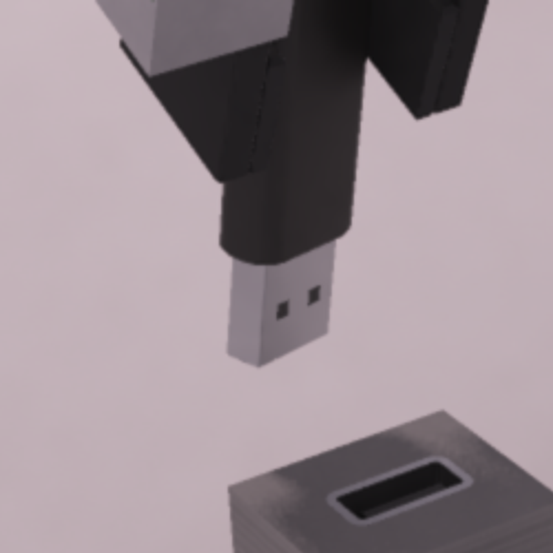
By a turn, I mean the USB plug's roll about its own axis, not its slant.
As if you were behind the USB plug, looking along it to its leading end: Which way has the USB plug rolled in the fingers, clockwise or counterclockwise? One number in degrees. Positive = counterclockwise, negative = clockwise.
21
